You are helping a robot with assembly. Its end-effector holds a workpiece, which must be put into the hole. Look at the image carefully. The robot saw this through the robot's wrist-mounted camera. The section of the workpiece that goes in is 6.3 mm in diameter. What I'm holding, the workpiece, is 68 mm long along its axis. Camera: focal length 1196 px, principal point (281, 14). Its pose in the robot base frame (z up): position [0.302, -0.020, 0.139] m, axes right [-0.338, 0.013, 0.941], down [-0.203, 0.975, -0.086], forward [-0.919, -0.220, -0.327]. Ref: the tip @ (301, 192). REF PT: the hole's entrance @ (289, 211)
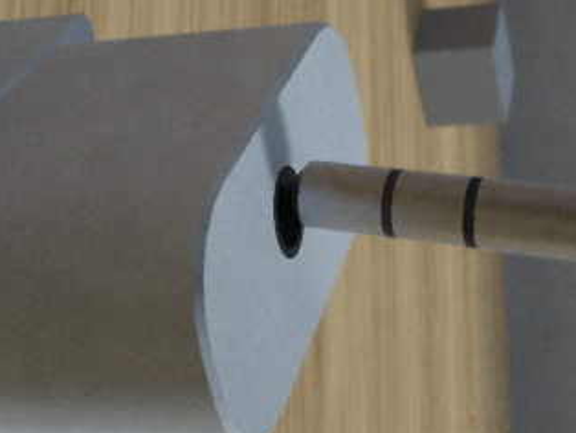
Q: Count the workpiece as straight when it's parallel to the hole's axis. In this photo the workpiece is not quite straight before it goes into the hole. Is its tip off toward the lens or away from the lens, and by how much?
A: Away from the lens, 2.5°

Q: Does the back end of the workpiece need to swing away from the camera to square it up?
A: Yes

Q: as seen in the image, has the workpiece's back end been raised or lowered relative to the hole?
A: it's been lowered.

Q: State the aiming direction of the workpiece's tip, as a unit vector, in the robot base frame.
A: [-0.03, -0.14, -0.99]

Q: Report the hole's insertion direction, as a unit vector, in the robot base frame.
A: [0.00, 0.00, -1.00]

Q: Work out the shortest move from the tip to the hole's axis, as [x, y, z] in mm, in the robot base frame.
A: [-0.3, 1.8, 0.0]

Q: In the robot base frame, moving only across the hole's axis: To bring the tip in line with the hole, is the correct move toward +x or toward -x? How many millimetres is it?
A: 0 mm
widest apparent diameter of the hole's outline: 73 px
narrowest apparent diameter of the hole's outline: 24 px
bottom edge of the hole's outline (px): (290, 248)
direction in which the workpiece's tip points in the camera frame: [-0.92, -0.05, 0.39]
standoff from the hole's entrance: 1 mm
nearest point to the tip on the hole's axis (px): (302, 211)
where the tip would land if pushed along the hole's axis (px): (288, 193)
